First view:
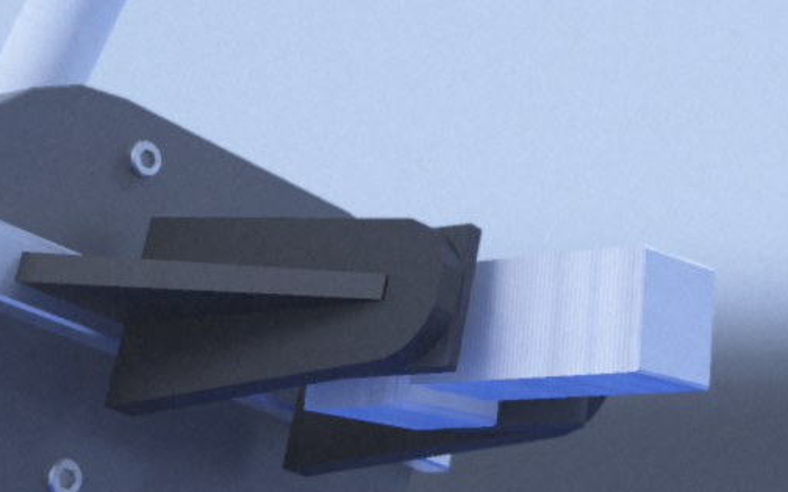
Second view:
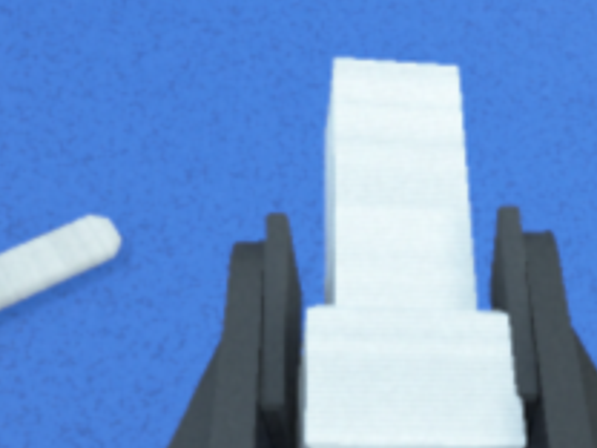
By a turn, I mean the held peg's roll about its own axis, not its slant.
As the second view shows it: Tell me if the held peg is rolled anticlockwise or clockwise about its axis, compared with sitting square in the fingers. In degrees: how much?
Clockwise, 8°
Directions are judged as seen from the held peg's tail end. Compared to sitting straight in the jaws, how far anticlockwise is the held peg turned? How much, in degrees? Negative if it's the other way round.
-8
